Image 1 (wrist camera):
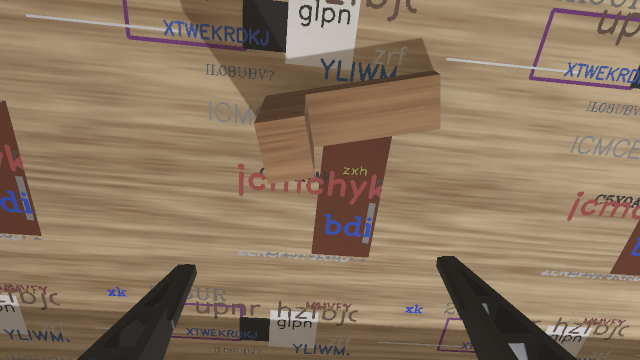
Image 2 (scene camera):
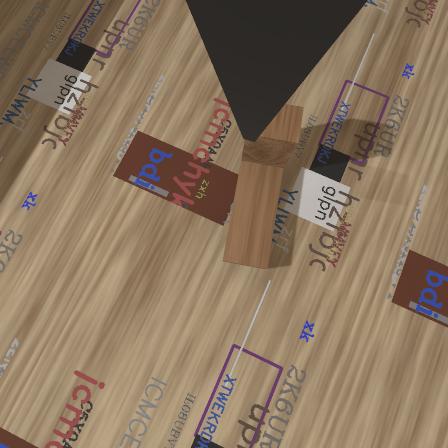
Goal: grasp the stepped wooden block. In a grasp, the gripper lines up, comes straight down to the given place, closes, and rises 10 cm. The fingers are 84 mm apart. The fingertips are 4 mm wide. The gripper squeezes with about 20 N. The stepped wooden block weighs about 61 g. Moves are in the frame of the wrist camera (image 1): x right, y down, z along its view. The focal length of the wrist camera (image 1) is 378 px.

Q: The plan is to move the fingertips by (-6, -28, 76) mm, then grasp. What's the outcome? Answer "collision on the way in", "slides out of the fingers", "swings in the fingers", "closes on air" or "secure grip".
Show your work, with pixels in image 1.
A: Open fingertips: (230, 184) and (382, 180)
Their height above the table: 67 mm
Way in: clear.
Between the pads: nothing. They close 6 mm short of it.
Answer: closes on air

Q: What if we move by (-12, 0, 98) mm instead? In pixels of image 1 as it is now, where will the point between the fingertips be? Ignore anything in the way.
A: (298, 228)

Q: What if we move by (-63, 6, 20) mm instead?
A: (162, 267)

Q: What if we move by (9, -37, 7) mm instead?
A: (342, 159)
